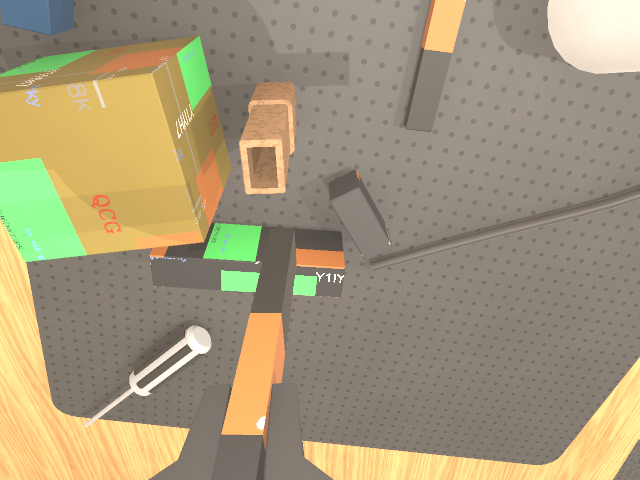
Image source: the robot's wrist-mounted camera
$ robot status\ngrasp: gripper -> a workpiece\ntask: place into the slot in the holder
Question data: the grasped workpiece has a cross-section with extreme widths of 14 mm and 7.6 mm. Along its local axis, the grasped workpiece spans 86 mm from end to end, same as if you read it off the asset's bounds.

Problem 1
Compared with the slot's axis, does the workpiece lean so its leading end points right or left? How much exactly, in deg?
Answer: 2 degrees right

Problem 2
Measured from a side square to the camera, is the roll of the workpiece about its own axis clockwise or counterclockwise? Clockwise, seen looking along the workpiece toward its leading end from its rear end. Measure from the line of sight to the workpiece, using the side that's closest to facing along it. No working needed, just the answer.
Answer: counterclockwise

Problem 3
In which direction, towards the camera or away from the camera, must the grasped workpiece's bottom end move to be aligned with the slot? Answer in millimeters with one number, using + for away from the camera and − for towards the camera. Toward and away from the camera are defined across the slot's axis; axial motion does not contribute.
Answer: -7.1

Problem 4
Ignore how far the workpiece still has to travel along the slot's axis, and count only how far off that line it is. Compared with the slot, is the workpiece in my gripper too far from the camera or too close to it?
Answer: It's too far from the camera.

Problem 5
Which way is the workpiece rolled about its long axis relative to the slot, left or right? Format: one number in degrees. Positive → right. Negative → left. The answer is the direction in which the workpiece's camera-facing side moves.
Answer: 0

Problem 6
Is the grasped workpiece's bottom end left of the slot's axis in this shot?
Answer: no

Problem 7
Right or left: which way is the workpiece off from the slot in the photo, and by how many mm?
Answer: Right, 11.6 mm
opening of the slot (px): (262, 168)
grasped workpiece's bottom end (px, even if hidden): (283, 245)
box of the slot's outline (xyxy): [246, 146, 278, 188]
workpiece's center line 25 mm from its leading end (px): (275, 294)
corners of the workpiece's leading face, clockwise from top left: (272, 228), (292, 228), (294, 261), (275, 261)
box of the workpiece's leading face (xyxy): [272, 228, 294, 261]
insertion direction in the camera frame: [-0.01, -0.54, 0.84]
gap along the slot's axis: 40.8 mm
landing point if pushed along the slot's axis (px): (289, 189)
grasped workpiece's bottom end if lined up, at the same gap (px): (250, 221)
